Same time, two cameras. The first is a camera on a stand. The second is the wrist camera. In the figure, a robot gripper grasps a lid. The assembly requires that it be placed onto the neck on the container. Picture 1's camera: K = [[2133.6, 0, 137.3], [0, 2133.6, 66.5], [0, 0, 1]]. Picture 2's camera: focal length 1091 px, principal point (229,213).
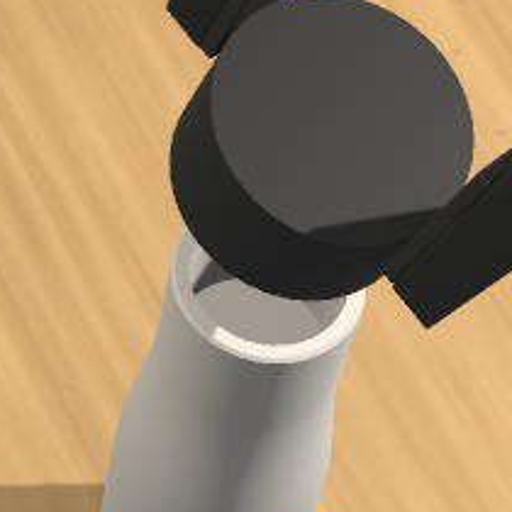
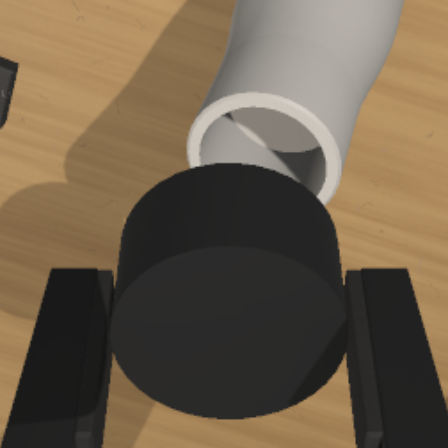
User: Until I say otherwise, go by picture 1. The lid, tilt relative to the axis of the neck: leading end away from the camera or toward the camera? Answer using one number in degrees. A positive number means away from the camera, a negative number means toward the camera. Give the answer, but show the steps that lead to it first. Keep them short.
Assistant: Leading end at (294,178)
10 mm back along its center line: (322,143)
If it were straight, that would be at (308,128)
The difference has a component of 9.1 px toward the camera
At about 7.16 px/mm, that's 9.1 / 7.16 = 1.3 mm
Its rear end leans asin(1.3 / 10) = 7° that way, so its leading end points away from the camera
So: 7

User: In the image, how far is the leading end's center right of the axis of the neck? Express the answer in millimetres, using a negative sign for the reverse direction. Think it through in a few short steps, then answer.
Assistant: Leading end at (294,178), neck at (269,274)
Gap along the axis ≈ 21.4 mm
Pushed straight on, it lands at (268,274)
Its miss has a component of 0.7 px left
Scale that way ≈ 8.09 px/mm
Offset = 0.7 / 8.09 = 0.1 mm
So: -0.1
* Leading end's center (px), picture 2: (229,250)
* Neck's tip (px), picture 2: (262,162)
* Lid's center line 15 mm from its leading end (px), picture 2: (229,326)
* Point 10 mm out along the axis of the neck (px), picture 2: (247,201)
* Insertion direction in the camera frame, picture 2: [0.24, -0.60, 0.76]
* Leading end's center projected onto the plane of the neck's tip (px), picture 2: (261,163)
